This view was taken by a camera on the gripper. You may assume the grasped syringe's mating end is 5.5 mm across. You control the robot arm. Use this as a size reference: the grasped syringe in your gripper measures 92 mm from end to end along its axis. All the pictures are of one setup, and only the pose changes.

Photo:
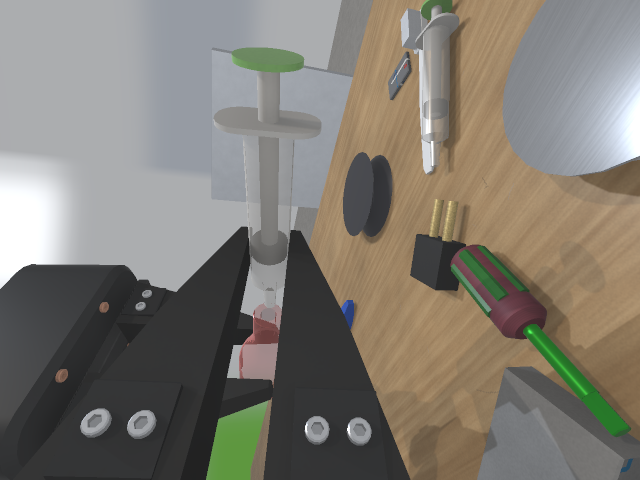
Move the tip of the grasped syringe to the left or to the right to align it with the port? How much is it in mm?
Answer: 0 mm
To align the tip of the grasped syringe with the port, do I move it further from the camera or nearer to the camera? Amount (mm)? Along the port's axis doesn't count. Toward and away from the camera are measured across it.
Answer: 4 mm nearer
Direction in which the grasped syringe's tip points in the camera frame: [-0.09, 0.76, 0.65]

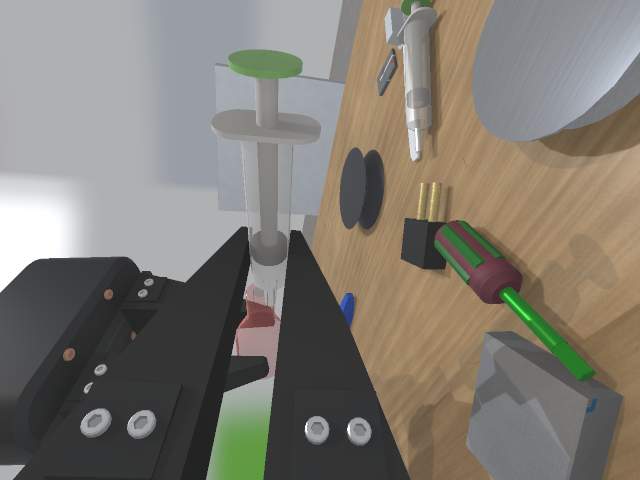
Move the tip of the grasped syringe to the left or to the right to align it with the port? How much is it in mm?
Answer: 4 mm left
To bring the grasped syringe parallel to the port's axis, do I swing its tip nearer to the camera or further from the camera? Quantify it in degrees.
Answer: 4 degrees nearer
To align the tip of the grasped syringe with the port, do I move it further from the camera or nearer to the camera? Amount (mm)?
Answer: 6 mm further
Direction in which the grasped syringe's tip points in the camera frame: [-0.09, 0.73, 0.68]

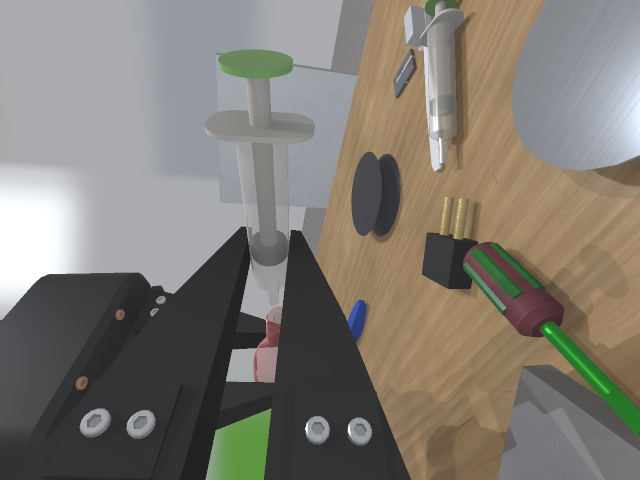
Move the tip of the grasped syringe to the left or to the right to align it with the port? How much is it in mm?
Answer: 3 mm right
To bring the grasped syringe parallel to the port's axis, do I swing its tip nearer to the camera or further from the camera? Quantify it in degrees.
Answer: 3 degrees nearer
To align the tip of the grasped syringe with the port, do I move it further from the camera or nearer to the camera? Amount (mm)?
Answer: 7 mm nearer
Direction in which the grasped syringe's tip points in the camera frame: [-0.05, 0.73, 0.68]

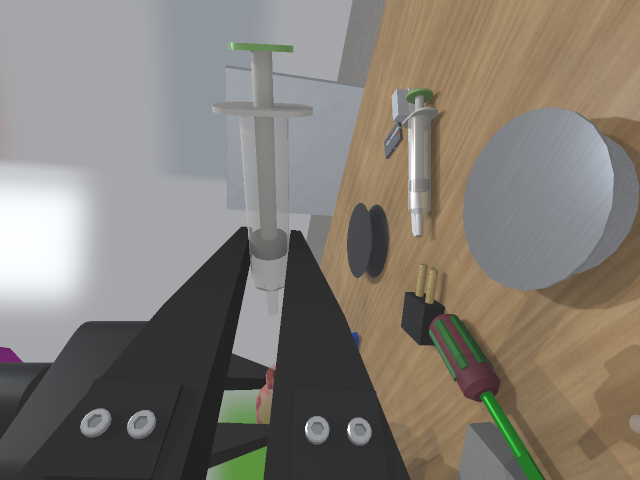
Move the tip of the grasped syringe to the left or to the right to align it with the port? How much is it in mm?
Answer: 3 mm right
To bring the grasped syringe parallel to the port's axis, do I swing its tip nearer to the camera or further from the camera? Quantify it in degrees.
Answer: 11 degrees further
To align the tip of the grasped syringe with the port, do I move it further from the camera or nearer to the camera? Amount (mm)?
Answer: 1 mm further
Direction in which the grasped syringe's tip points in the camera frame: [-0.04, 0.87, 0.50]

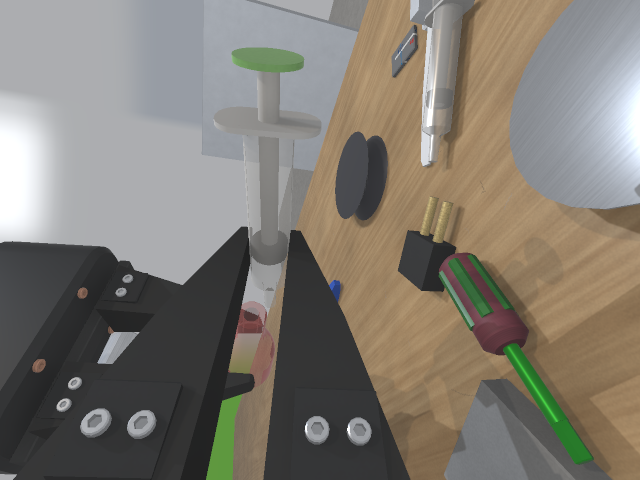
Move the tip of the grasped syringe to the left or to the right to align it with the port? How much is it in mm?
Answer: 7 mm left
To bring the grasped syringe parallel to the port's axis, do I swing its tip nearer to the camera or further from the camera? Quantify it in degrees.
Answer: 7 degrees further
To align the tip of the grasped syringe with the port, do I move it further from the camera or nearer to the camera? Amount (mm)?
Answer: 5 mm nearer
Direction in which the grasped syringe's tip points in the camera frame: [-0.09, 0.76, 0.65]

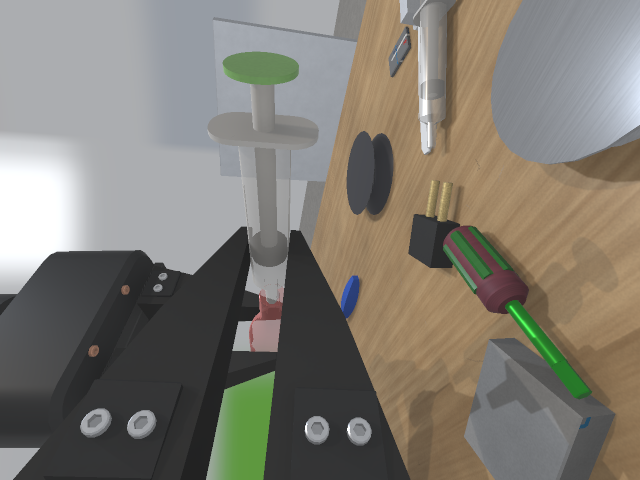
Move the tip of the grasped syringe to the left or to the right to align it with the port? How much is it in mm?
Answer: 1 mm right
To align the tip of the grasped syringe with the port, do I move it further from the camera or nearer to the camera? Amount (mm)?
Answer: 6 mm further
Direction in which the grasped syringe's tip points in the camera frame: [-0.08, 0.70, 0.71]

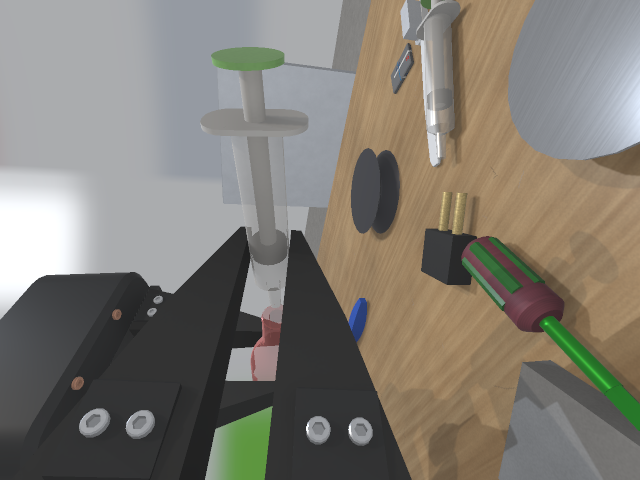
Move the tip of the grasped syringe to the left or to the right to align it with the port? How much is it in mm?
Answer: 1 mm right
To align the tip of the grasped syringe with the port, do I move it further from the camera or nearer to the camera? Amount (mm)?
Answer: 5 mm nearer
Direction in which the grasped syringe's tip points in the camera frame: [-0.02, 0.76, 0.65]
